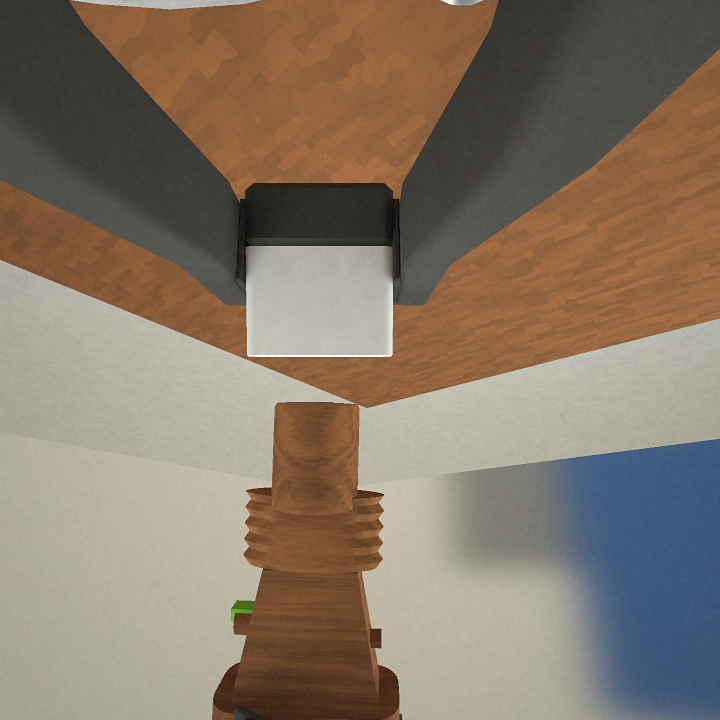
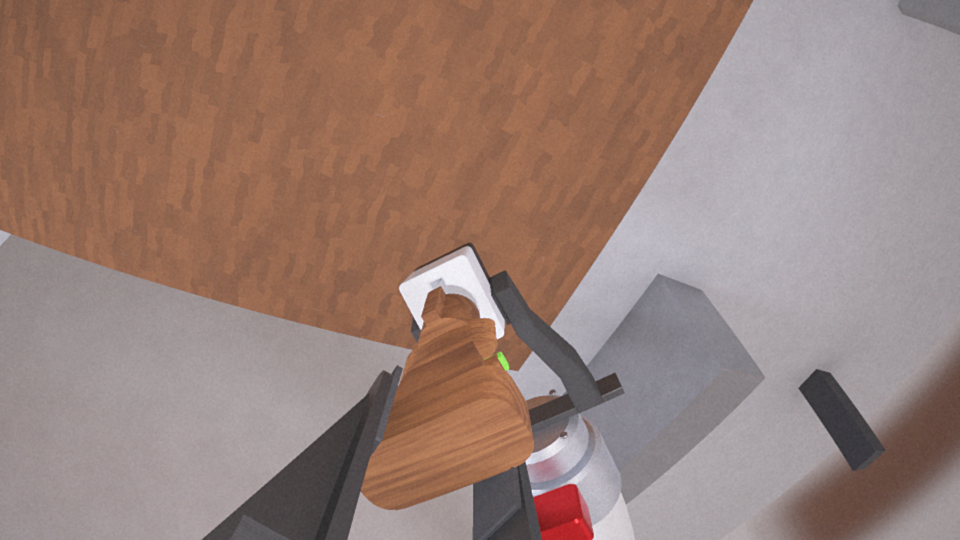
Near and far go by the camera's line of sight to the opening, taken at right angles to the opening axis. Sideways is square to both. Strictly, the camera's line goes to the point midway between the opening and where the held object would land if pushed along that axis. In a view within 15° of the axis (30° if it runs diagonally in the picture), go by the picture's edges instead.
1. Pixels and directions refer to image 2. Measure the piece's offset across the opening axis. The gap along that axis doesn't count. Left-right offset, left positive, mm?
-1.9 mm
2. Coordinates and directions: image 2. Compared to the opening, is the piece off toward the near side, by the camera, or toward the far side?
Toward the near side, 1.8 mm.
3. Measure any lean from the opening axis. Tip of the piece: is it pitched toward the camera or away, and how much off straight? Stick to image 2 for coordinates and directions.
Toward, 3°
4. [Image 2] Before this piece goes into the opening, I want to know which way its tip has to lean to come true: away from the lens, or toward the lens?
Away from the lens
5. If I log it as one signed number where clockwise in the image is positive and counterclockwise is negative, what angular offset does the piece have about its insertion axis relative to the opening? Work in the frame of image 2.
-2°
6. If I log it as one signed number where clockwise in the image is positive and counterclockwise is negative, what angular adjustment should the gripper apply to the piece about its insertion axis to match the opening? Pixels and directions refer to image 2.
2°
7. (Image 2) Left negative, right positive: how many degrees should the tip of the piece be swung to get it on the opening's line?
6°
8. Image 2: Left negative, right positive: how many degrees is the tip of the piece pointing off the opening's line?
-6°
